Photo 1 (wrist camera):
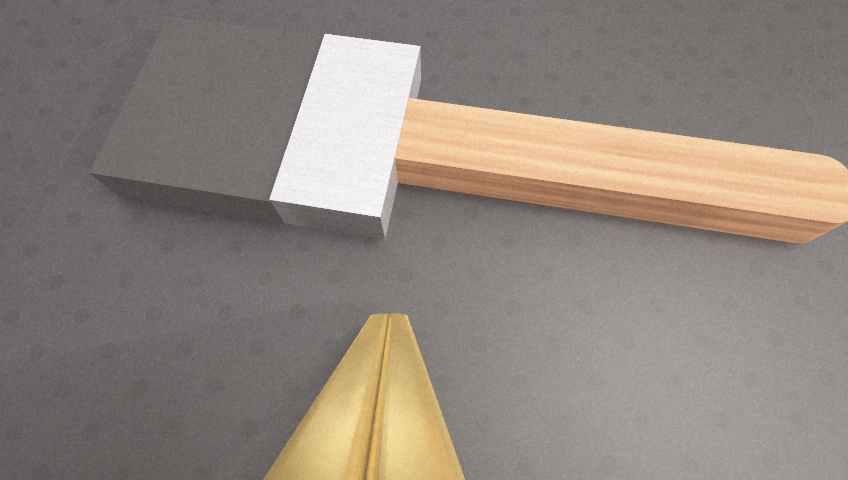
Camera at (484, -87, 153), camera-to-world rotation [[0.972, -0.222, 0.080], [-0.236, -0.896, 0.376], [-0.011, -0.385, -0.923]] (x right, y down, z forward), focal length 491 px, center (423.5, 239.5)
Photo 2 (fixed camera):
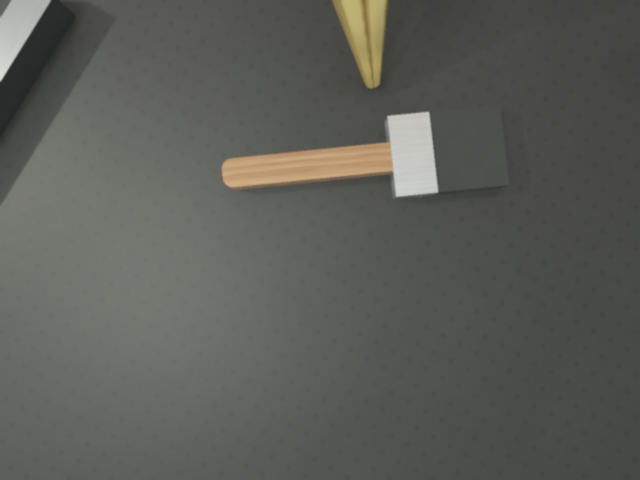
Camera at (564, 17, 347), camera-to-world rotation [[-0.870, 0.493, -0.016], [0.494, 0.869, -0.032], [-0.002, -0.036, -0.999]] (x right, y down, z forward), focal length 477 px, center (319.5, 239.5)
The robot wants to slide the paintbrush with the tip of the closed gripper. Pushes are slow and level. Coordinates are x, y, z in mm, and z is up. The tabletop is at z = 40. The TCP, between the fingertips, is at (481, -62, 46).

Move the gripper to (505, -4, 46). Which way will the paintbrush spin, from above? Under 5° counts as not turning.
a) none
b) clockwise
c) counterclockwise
c
